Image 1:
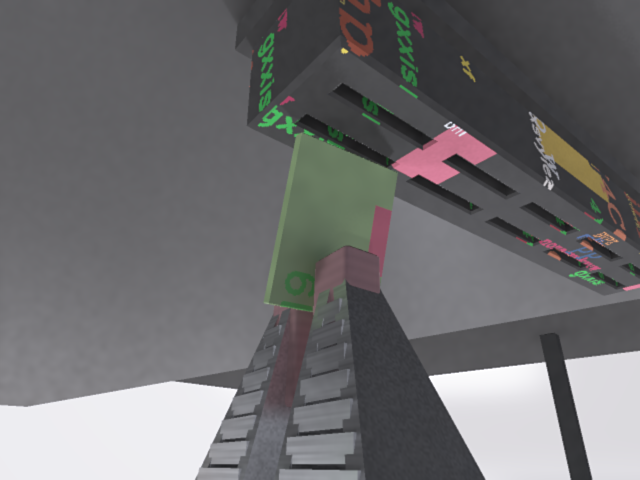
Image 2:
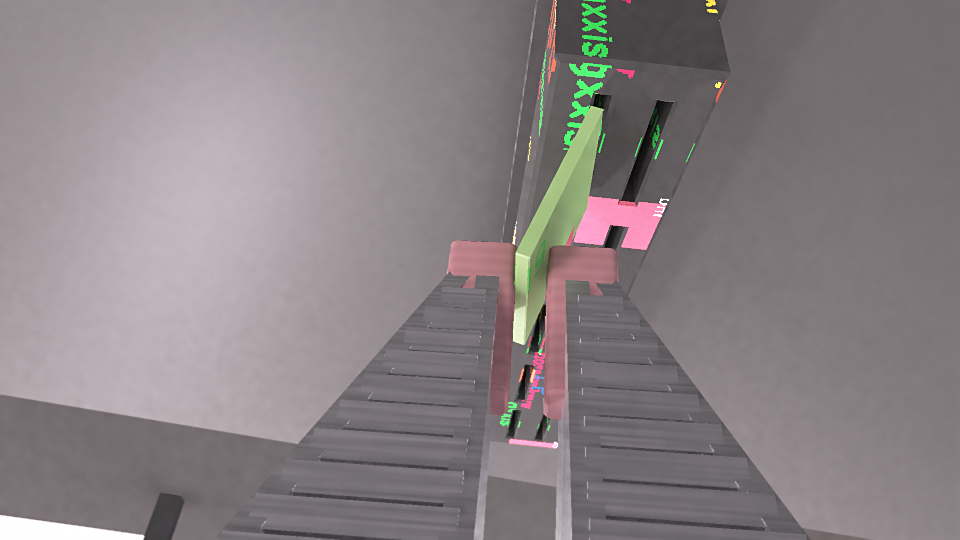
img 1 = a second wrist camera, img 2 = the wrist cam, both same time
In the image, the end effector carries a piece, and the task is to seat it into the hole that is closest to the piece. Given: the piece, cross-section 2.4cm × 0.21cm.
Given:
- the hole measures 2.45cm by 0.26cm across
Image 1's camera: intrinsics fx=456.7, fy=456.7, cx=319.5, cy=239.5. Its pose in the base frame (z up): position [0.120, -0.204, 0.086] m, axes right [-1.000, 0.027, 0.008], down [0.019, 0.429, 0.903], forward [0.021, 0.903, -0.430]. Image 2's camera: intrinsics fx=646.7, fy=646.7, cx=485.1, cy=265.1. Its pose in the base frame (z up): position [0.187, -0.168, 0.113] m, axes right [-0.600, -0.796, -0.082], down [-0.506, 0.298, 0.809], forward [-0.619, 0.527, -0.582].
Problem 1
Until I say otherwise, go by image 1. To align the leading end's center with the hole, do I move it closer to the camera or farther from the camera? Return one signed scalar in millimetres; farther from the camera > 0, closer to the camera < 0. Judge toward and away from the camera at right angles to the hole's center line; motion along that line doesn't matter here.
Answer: 0
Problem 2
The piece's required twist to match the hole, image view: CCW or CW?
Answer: CW
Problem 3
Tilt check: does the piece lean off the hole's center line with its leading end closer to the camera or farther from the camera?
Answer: closer
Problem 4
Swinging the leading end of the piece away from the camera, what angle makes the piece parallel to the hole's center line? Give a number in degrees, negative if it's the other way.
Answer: 15
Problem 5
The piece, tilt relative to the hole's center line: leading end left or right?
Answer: right
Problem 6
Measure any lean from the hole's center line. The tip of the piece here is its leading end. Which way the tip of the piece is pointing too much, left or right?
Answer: It points too much to the right.
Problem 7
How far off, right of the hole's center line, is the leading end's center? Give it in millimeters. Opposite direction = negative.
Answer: 0
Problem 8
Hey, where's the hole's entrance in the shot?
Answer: (350, 145)
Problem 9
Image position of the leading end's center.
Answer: (350, 154)
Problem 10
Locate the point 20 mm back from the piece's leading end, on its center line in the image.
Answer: (333, 251)
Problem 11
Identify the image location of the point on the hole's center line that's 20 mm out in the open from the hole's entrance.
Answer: (354, 234)
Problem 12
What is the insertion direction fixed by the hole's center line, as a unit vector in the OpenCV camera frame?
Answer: [-0.01, -0.90, 0.43]
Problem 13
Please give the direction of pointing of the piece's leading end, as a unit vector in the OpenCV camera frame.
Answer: [0.17, -0.97, 0.16]
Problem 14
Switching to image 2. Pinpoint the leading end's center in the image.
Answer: (589, 160)
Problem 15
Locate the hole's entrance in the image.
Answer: (588, 152)
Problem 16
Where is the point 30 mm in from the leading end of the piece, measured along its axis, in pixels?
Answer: (525, 293)
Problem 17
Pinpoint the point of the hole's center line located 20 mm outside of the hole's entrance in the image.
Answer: (590, 241)
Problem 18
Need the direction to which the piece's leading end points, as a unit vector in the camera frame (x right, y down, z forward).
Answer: [0.40, -0.75, 0.53]
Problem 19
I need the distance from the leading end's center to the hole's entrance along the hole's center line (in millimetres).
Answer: 2 mm
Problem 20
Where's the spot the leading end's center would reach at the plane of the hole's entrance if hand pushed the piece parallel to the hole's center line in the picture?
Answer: (588, 151)
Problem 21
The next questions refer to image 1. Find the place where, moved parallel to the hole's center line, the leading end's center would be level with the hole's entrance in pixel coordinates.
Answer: (349, 145)
